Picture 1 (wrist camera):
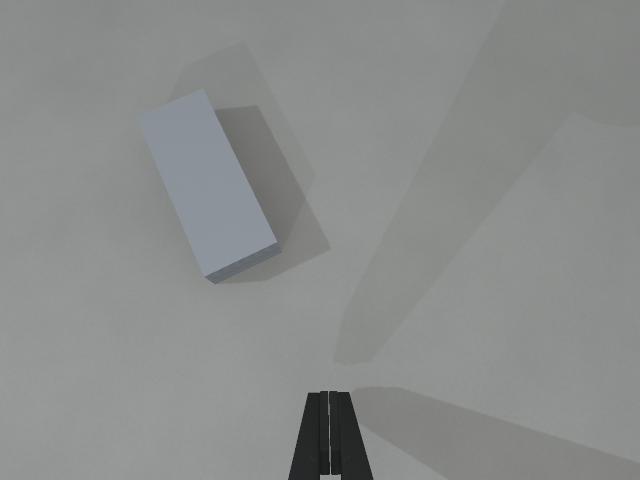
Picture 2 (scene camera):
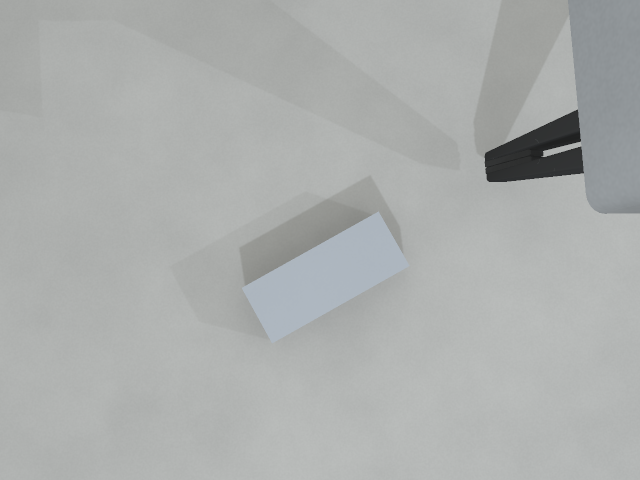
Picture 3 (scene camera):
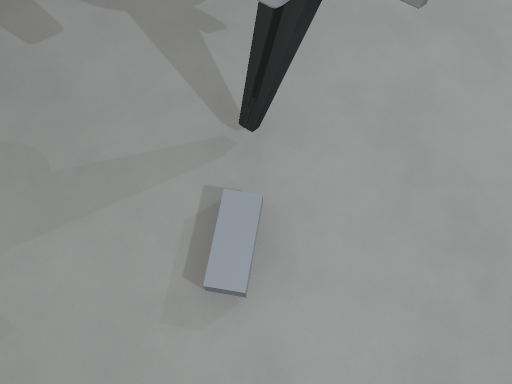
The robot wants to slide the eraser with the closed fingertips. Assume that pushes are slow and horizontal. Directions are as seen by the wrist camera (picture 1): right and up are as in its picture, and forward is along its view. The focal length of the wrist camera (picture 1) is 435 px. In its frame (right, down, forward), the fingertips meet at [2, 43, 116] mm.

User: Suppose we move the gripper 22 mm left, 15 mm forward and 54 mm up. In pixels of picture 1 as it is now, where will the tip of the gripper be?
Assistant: [254, 204]

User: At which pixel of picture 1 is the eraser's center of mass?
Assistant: [208, 184]

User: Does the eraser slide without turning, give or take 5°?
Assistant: No
